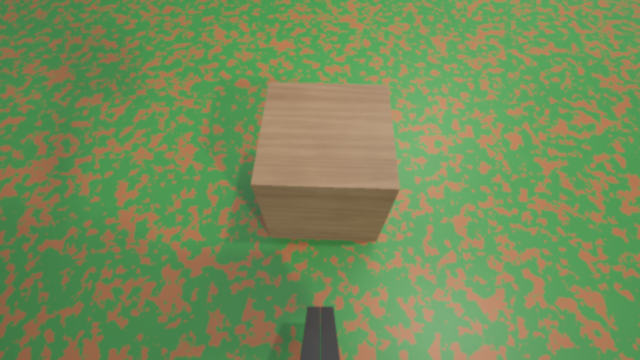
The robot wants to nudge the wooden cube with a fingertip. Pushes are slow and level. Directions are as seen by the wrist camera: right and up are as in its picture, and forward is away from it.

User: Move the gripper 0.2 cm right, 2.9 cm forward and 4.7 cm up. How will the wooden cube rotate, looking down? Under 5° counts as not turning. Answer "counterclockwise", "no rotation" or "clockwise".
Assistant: no rotation

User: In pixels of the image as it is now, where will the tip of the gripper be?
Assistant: [324, 202]

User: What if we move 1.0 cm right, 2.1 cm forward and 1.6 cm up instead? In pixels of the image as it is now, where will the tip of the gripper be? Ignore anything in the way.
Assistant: [341, 267]

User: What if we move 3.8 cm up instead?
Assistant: [320, 230]

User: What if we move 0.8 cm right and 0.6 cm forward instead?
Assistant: [339, 316]
